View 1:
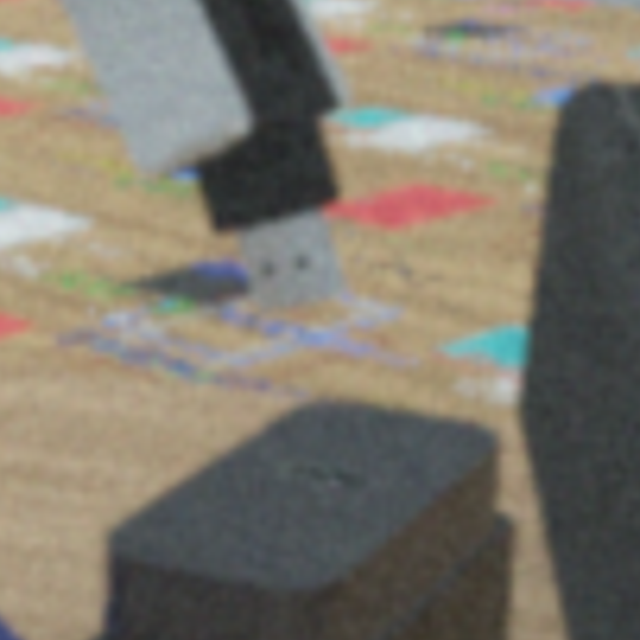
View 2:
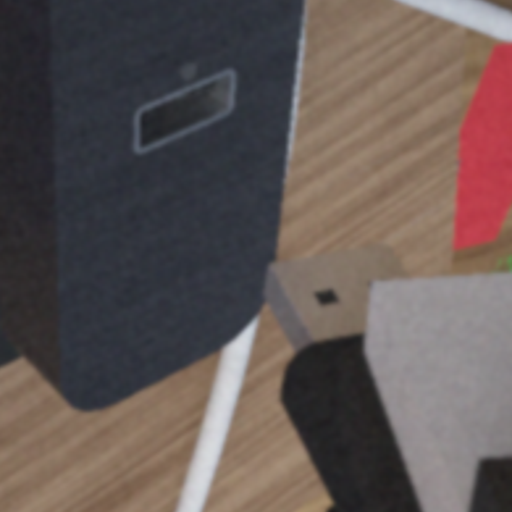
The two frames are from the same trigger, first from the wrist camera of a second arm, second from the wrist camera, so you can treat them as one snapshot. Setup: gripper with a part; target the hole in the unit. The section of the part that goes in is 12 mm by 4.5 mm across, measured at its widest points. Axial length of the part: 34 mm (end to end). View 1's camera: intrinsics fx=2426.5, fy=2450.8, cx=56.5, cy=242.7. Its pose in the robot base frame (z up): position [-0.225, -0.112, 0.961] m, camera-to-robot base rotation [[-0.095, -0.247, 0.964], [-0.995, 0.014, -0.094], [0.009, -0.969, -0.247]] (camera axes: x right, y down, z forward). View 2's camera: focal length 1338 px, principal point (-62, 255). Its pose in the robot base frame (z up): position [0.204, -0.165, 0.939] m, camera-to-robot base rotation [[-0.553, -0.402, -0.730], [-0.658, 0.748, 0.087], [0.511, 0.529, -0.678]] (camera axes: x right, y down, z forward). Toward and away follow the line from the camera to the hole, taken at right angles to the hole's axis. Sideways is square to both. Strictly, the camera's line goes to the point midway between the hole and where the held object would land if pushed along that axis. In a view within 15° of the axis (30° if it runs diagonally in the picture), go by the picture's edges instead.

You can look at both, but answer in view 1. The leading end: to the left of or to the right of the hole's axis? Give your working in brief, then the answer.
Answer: Leading end at (304, 302), hole at (327, 476)
Gap along the axis ≈ 25.2 mm
Pushed straight in, it lands at (297, 478)
Its miss has a component of 30.1 px to the left
Scale that way ≈ 7.21 px/mm
Offset = 30.1 / 7.21 = 4.2 mm
=> left

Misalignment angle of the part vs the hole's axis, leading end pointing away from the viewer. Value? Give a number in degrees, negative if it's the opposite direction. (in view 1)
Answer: -5

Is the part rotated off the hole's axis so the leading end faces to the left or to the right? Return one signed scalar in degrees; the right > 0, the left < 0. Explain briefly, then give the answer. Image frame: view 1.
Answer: Leading end at (304, 302)
20 mm back along its center line: (260, 162)
If it were straight, that would be at (309, 157)
The difference has a component of 48.4 px to the left
At about 7.42 px/mm, that's 48.4 / 7.42 = 6.5 mm
Its rear end leans asin(6.5 / 20) = 19° that way, so its leading end points to the right
=> 19
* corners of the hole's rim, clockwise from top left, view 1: (279, 473), (294, 463), (376, 478), (362, 489)
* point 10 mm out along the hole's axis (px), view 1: (330, 407)
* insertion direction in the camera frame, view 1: [-0.01, 0.97, 0.25]
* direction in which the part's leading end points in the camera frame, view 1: [0.31, 0.94, 0.12]
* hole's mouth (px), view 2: (185, 111)
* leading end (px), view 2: (324, 268)
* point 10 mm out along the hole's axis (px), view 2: (247, 155)
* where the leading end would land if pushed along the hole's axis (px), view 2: (159, 143)
